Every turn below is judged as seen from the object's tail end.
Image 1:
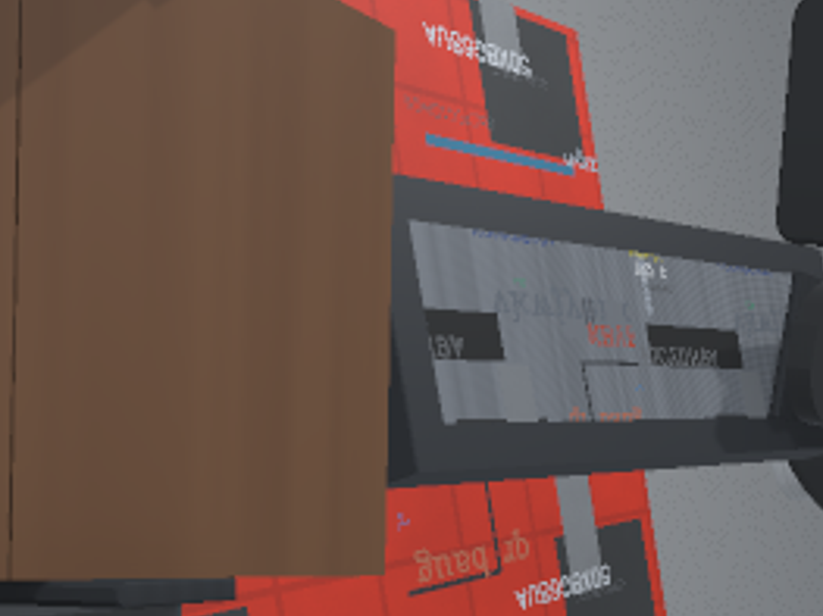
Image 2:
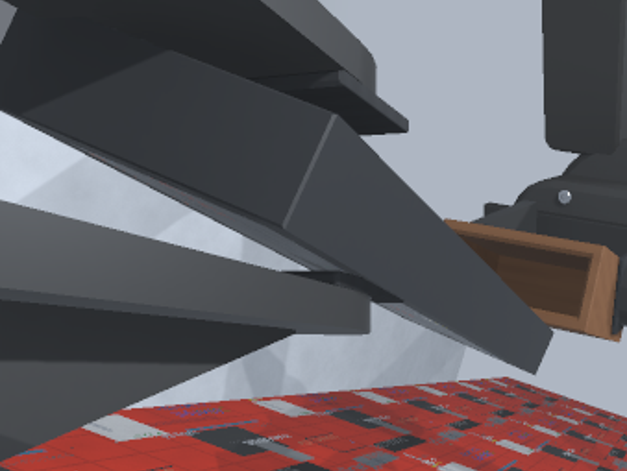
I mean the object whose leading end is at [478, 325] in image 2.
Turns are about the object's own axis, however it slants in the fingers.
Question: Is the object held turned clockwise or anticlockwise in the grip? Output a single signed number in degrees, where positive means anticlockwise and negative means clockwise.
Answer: -21

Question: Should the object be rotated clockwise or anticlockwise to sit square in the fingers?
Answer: Anticlockwise
